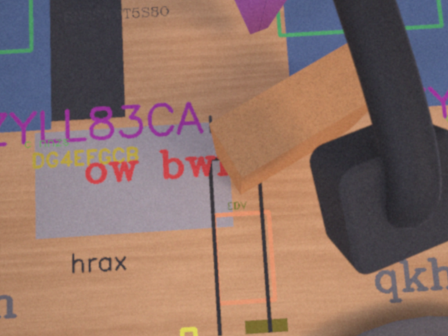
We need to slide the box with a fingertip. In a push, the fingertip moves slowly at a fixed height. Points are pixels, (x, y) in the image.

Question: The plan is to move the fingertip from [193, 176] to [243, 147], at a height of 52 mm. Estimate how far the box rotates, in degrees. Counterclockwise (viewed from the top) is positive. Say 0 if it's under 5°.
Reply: 0
